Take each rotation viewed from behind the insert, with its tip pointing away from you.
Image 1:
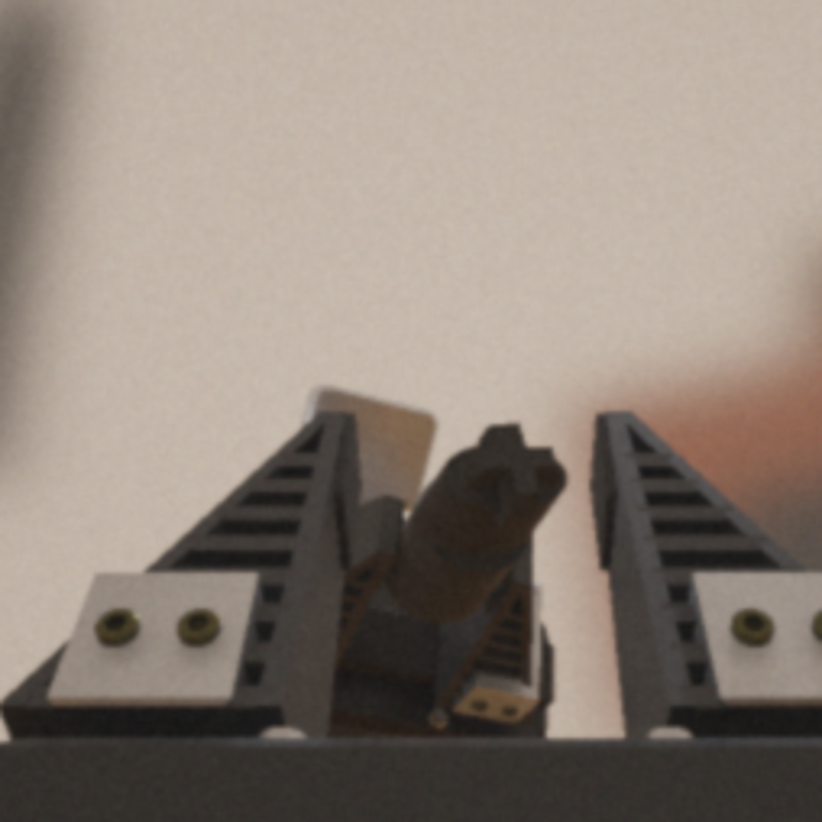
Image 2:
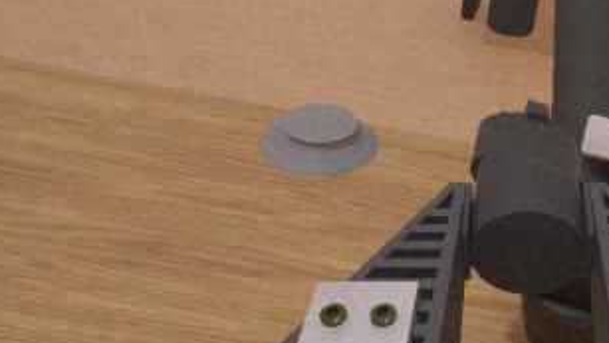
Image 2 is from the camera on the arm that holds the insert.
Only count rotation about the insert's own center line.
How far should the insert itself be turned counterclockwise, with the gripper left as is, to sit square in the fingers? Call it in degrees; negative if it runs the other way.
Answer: 17
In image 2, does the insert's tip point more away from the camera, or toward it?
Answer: Away
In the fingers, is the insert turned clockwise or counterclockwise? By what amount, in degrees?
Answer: Clockwise, 17°
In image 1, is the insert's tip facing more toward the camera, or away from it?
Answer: Toward
